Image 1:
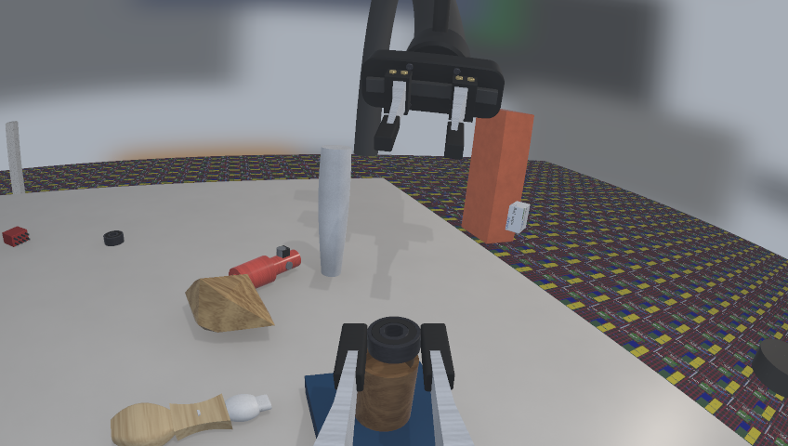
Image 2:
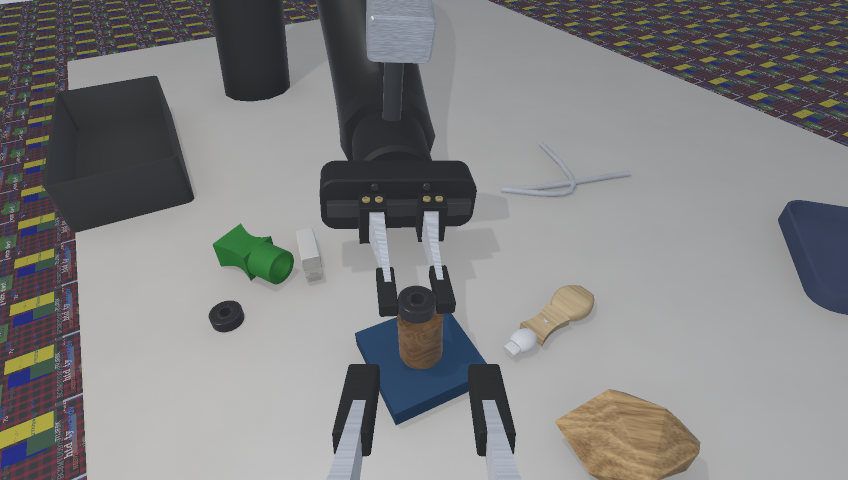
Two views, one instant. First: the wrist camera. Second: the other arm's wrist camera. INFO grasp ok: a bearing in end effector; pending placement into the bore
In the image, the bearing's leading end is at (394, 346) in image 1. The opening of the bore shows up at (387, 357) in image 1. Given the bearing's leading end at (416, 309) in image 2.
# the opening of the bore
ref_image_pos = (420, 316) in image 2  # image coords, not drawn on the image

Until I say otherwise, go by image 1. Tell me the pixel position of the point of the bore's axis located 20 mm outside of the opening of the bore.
(392, 315)

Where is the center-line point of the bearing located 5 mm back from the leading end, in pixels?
(394, 336)

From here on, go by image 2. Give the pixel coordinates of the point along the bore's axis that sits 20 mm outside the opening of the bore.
(419, 290)

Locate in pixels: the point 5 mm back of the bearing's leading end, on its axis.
(417, 302)

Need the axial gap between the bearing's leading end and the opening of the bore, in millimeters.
5.7 mm

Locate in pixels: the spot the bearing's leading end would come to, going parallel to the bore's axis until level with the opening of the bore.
(416, 316)

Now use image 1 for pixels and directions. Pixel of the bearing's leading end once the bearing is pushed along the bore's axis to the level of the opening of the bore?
(392, 358)

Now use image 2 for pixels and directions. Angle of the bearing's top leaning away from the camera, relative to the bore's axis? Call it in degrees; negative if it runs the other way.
2.0

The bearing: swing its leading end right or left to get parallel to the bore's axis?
right
